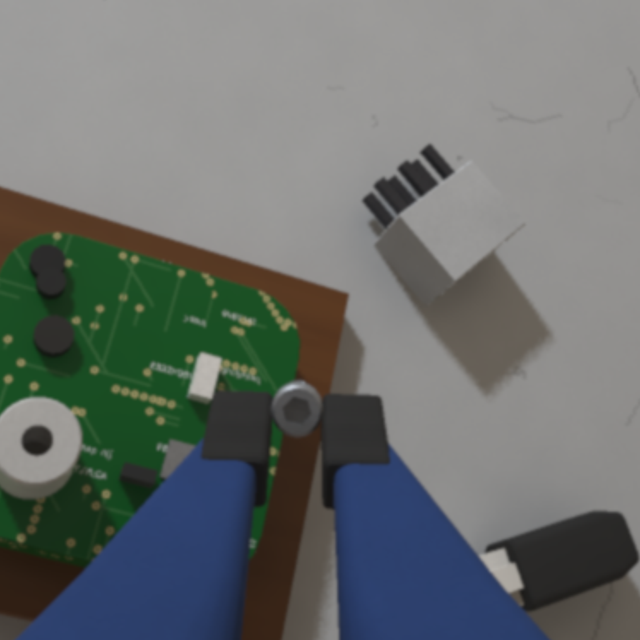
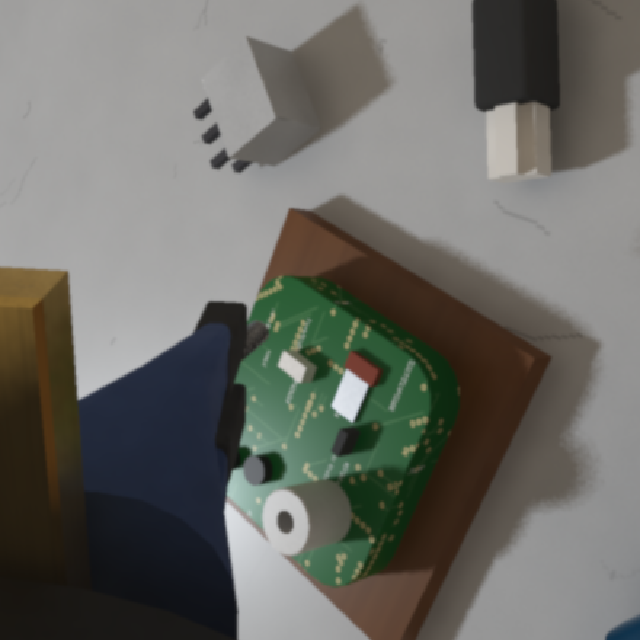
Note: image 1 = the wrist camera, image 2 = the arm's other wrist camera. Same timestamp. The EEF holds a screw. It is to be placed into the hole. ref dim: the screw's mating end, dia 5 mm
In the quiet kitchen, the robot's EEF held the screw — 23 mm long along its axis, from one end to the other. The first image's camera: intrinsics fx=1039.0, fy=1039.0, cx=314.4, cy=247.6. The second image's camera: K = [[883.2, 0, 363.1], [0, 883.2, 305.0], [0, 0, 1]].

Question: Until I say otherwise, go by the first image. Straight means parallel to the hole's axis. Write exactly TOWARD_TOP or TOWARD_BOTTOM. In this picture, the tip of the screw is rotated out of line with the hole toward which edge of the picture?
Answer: TOWARD_TOP

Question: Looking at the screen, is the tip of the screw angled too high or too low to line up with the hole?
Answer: Too high

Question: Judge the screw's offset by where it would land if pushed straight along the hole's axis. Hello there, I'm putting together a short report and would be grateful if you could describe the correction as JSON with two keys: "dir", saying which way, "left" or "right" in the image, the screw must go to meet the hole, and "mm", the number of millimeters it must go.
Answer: {"dir": "left", "mm": 41.7}

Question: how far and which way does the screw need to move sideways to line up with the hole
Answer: 41.7 mm left

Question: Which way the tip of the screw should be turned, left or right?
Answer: It should be turned to the left.

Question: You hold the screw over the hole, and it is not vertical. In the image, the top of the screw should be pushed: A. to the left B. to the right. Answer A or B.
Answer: B

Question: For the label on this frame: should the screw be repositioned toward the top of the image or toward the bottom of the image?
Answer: Bottom

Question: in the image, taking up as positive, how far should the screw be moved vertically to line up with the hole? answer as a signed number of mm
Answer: -8.0 mm
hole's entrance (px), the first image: (37, 440)
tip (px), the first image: (297, 394)
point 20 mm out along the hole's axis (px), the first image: (44, 411)
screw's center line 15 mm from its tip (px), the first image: (297, 404)
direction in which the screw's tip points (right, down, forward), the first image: [-0.01, 0.03, 1.00]
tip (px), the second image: (258, 331)
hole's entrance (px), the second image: (285, 522)
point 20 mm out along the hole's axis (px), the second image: (216, 540)
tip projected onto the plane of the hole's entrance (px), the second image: (298, 330)
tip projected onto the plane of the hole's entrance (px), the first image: (279, 411)
